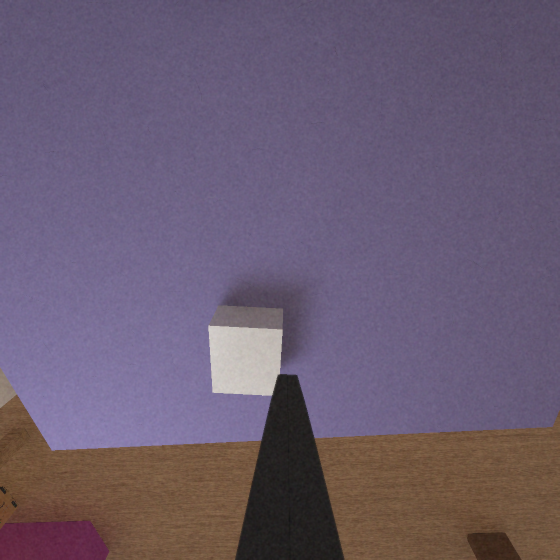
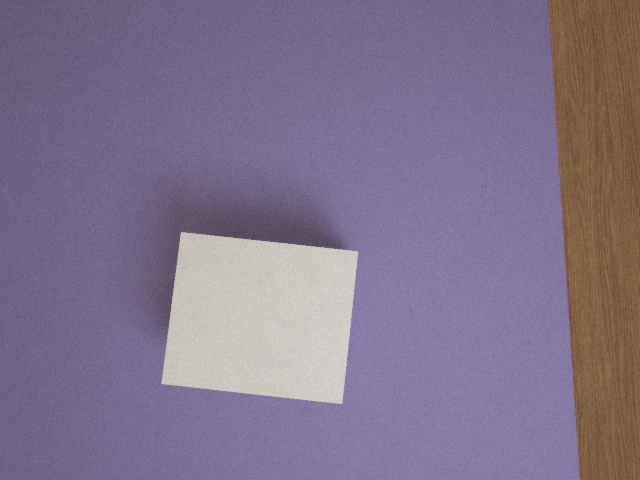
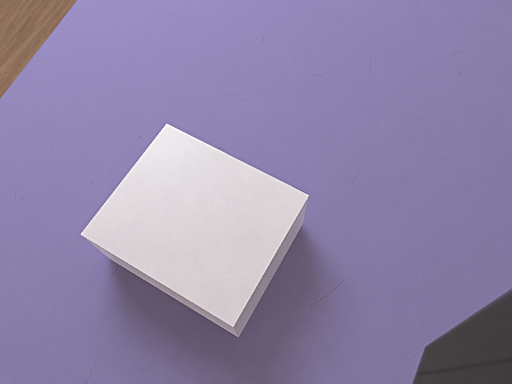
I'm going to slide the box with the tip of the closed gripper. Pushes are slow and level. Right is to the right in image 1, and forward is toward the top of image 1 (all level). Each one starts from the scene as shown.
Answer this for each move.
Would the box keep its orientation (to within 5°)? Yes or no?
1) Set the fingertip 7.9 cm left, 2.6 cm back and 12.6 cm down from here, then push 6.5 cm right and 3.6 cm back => No
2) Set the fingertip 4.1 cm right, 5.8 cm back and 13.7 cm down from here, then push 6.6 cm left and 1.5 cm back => No
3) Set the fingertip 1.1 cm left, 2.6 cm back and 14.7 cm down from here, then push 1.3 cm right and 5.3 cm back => No
